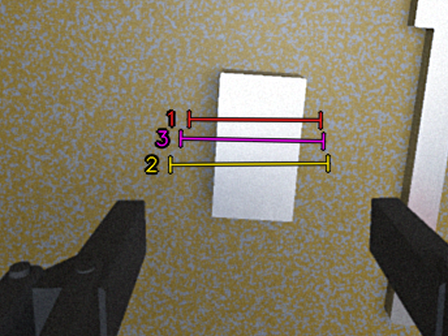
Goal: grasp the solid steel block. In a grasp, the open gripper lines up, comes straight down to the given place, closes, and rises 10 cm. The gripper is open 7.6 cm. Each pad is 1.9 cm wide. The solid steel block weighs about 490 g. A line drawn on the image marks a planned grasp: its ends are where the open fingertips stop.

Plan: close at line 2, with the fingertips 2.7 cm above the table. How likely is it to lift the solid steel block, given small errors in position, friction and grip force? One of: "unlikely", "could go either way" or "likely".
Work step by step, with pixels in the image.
Open fingertips: [170, 164] and [328, 163]
Way in: clear.
Between the pads: nothing. They close 0.5 cm short of it.
Answer: unlikely
